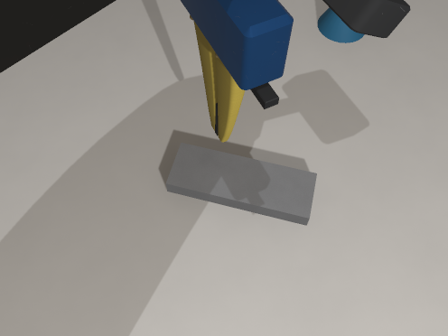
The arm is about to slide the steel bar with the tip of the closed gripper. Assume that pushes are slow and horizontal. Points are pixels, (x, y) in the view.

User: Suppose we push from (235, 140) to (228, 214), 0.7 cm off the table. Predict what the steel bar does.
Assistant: It slides, and turns counterclockwise by about 40° (seen from above).
